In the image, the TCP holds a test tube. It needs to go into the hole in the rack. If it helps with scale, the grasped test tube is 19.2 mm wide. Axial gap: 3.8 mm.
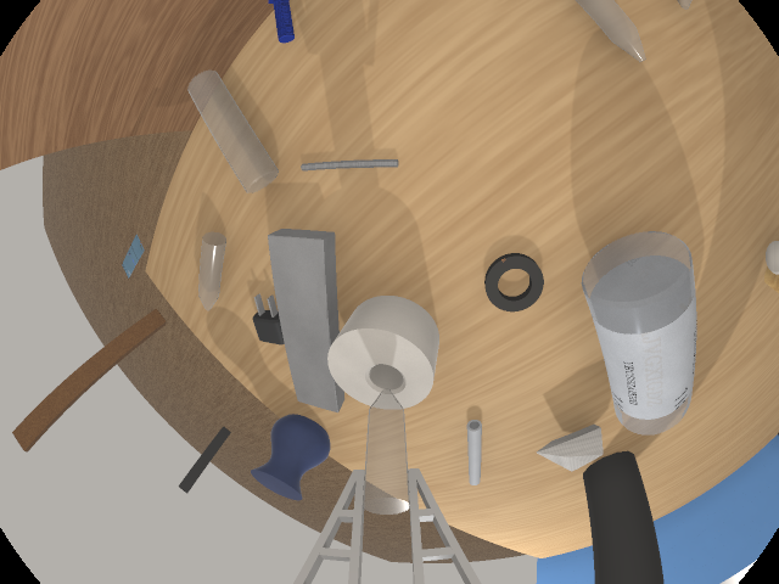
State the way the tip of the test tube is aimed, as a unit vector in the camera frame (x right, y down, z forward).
[-0.01, -0.39, 0.92]
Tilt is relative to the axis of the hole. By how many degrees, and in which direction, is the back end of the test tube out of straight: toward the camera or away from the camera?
7°, toward the camera
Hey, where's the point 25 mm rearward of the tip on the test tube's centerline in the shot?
(386, 423)
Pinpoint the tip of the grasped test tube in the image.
(386, 391)
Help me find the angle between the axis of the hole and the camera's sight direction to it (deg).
47
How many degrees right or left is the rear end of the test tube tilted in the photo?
12° right.
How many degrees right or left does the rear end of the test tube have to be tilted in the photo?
12° left.
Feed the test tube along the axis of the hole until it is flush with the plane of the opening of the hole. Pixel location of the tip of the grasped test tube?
(388, 386)
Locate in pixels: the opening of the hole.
(385, 379)
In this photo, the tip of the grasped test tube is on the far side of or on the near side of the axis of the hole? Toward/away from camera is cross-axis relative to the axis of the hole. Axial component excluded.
Far side
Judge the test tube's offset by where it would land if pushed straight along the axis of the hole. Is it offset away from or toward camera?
Away
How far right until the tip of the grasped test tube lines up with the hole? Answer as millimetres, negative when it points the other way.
-2.9
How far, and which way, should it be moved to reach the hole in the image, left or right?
2.9 mm left
